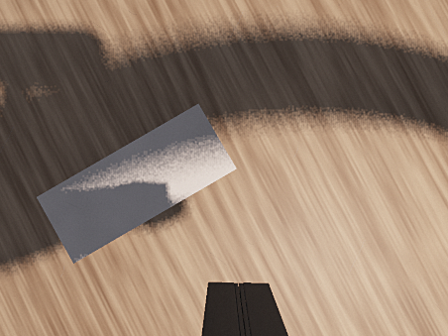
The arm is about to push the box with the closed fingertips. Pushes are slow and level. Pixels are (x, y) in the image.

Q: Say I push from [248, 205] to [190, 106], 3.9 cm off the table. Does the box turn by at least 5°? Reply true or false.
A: true

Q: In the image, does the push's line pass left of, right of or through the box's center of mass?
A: Right of it

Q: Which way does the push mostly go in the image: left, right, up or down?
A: up
